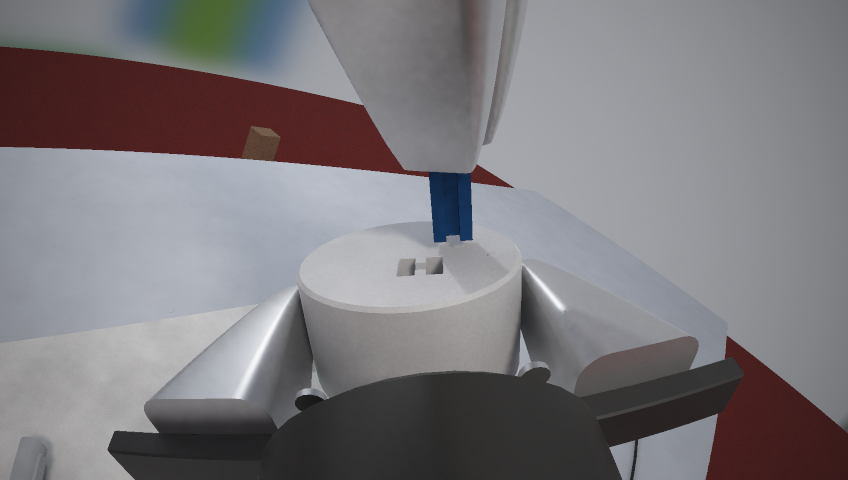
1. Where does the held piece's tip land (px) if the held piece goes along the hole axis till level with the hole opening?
(453, 244)

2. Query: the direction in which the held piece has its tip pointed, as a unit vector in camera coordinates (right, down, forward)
[0.08, 0.87, 0.49]

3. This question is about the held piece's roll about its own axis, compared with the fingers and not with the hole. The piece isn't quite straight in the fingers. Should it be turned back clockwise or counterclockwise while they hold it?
It should be turned back clockwise, 19 degrees.

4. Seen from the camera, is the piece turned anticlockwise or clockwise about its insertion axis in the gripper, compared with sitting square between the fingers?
Anticlockwise

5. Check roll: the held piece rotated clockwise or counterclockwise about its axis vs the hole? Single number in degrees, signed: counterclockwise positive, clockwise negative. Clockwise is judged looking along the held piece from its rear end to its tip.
0

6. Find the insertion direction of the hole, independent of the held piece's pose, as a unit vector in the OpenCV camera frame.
[0.07, 0.94, 0.34]

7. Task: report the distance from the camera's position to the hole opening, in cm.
10.3 cm

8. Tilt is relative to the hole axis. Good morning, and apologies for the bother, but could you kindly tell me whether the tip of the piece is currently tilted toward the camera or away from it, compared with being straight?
Away

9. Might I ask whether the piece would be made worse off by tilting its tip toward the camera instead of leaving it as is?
No

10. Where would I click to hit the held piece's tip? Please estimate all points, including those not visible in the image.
(452, 232)

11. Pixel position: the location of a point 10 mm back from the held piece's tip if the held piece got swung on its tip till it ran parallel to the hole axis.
(450, 194)

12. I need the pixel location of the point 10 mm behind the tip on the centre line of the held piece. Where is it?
(450, 196)

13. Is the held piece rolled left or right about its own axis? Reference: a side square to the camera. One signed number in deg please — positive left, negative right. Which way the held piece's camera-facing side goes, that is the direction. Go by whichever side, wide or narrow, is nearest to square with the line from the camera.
-2

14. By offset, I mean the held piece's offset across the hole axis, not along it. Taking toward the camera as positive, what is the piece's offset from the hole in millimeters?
-12 mm

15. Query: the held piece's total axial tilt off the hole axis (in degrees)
10°
